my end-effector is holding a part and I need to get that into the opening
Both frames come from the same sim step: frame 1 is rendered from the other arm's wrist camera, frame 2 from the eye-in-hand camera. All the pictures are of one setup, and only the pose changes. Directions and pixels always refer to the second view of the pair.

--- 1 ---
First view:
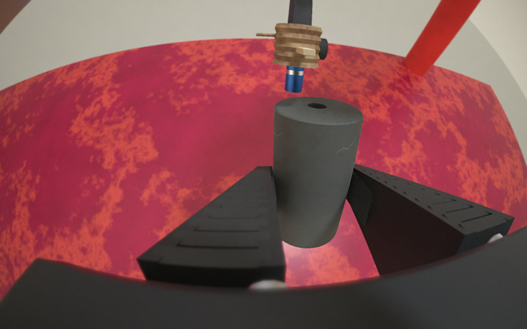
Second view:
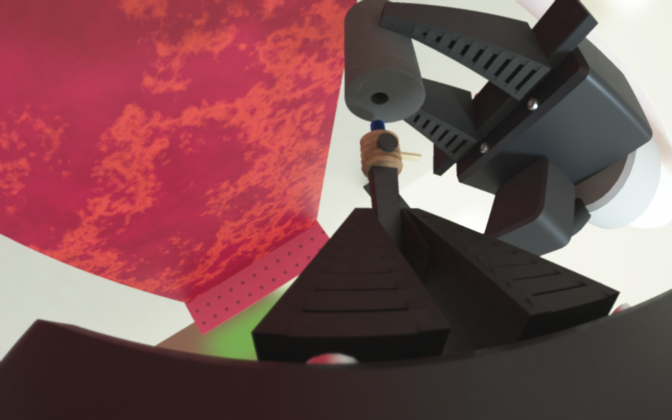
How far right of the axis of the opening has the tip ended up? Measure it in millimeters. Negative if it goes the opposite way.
-1.6

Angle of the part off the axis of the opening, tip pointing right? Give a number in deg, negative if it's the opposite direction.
-2

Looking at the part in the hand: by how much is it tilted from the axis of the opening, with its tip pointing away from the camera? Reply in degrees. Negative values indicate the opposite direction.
3
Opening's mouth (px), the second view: (379, 98)
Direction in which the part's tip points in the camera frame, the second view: [-0.01, -0.91, 0.41]

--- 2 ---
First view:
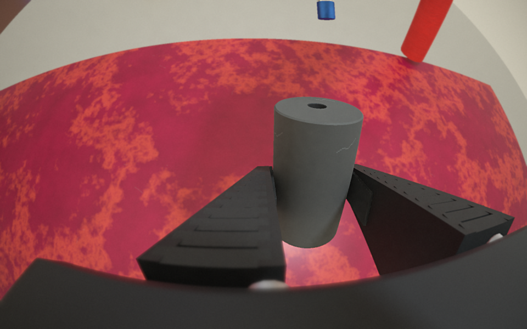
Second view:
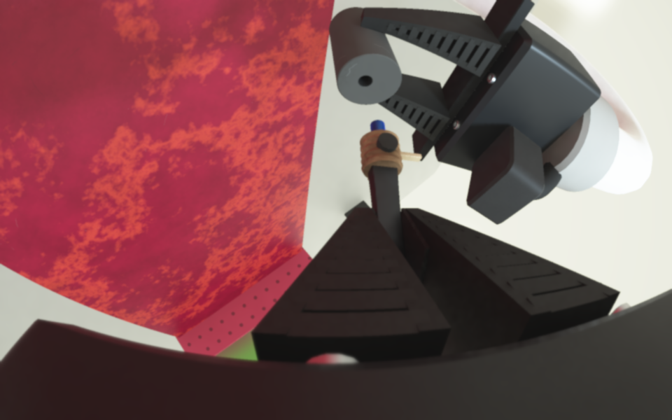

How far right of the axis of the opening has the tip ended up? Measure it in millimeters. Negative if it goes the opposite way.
0.5

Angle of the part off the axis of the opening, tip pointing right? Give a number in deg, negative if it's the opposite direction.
5

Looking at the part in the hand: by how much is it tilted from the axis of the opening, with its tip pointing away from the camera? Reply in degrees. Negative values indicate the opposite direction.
-2
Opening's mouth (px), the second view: (365, 81)
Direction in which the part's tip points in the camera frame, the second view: [-0.01, -0.91, 0.41]

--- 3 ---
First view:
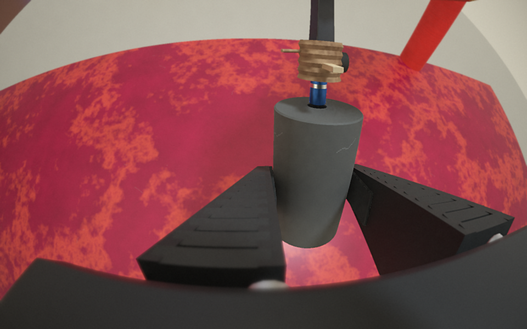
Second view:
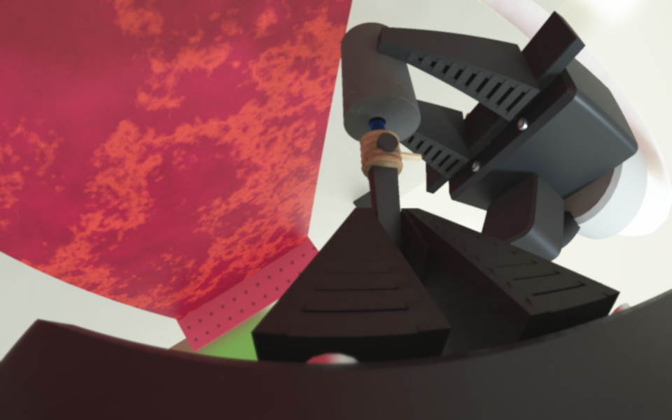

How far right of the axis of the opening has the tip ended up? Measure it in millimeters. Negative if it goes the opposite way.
0.0

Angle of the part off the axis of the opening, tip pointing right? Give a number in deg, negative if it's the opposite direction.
0

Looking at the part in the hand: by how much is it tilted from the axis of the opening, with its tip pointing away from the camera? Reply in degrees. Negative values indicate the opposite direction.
0
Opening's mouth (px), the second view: (377, 122)
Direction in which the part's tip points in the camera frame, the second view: [-0.01, -0.91, 0.41]

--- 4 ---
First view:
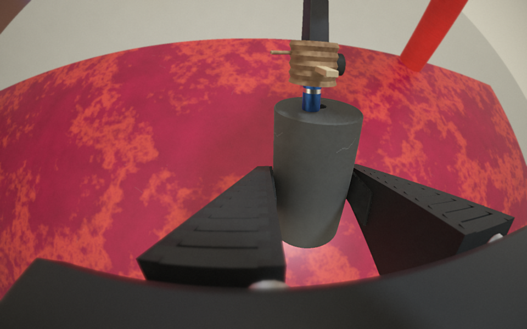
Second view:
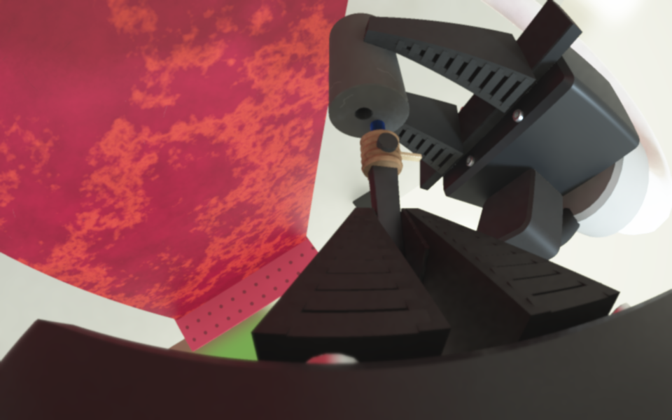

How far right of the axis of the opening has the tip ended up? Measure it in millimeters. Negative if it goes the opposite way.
4.2

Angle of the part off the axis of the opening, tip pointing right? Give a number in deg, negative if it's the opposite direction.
0

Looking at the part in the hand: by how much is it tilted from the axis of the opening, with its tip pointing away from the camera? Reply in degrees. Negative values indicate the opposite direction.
0
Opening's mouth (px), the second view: (363, 113)
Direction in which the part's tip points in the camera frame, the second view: [-0.01, -0.91, 0.41]
